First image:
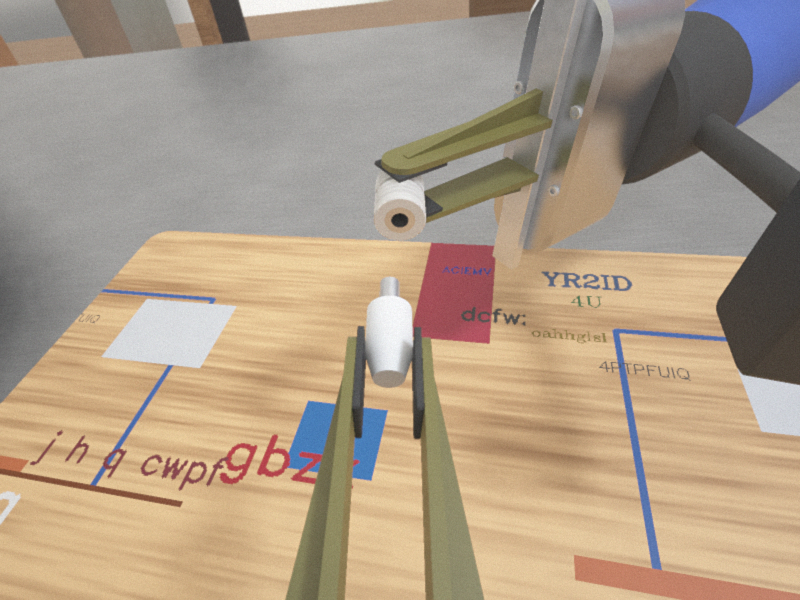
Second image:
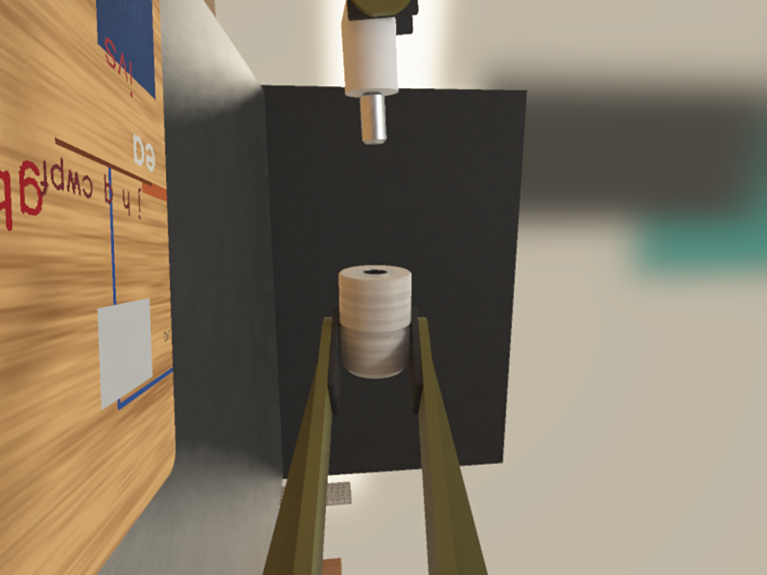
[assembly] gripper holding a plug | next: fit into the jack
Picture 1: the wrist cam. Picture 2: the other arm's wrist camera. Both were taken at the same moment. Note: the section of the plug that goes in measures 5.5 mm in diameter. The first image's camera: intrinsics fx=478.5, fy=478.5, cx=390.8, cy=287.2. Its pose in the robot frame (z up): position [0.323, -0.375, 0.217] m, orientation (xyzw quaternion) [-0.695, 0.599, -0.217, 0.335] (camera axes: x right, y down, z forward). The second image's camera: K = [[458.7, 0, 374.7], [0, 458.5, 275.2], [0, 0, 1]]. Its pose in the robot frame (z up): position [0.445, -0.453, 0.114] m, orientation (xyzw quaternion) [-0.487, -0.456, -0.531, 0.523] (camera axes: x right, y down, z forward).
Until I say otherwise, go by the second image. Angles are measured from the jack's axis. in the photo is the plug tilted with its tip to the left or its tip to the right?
right
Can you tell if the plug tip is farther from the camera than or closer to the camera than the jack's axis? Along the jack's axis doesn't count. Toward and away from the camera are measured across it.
farther
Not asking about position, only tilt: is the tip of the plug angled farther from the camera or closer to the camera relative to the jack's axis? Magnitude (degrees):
0°
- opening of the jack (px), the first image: (399, 220)
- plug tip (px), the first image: (389, 281)
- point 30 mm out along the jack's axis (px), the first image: (400, 282)
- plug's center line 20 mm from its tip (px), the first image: (389, 337)
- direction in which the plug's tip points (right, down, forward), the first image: [0.00, -0.72, 0.69]
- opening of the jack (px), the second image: (375, 272)
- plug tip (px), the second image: (374, 143)
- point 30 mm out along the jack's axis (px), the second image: (375, 140)
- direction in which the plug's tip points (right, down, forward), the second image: [0.05, 0.97, 0.22]
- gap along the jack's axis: 29.5 mm
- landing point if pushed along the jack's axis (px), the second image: (374, 269)
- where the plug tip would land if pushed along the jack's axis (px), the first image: (390, 220)
